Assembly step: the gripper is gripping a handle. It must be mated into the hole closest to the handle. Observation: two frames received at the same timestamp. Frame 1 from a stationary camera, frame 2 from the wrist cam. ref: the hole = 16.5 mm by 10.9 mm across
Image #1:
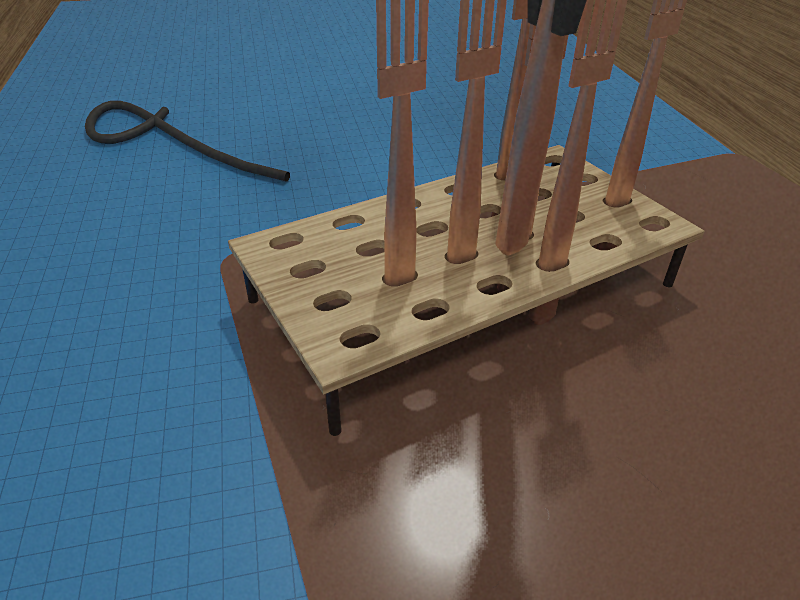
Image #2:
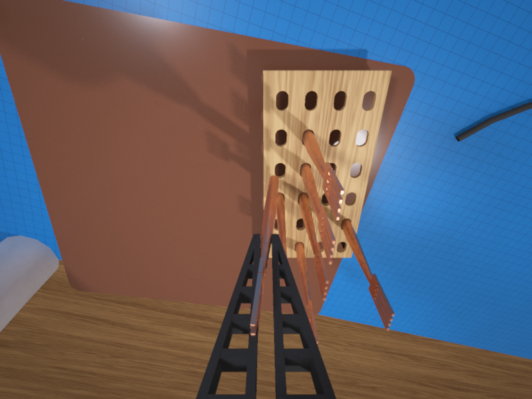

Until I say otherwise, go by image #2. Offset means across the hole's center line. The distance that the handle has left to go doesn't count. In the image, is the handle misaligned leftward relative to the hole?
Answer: Yes
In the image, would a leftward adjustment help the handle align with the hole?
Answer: No
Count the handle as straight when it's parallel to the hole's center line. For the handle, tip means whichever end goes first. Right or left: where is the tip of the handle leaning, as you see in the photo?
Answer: right
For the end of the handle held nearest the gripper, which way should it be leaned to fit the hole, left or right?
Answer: right
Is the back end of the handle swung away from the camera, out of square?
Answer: No
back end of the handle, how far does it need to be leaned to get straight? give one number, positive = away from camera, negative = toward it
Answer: +3°
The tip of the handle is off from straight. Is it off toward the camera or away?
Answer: away
